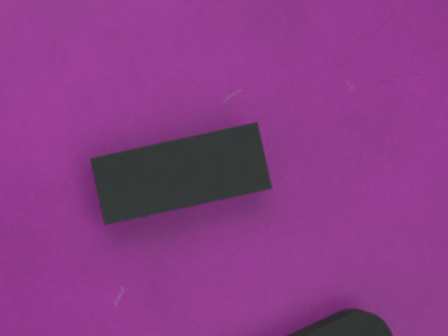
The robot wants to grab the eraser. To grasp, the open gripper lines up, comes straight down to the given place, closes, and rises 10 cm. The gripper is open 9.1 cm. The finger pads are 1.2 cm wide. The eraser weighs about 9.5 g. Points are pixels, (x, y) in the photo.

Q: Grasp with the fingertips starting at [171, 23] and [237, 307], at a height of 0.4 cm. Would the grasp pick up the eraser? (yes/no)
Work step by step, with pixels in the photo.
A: Way in: clear.
The fingers overlap it by 0.7 cm from their tips.
Width at the pads: 2.0 cm
Once gripped, the pads press on it head-on.
Weight: about 9.5 g
Center of mass: [179, 174], 0.9 cm horizontally from the middle of where it's gripped
The pads can hold that.
Answer: yes
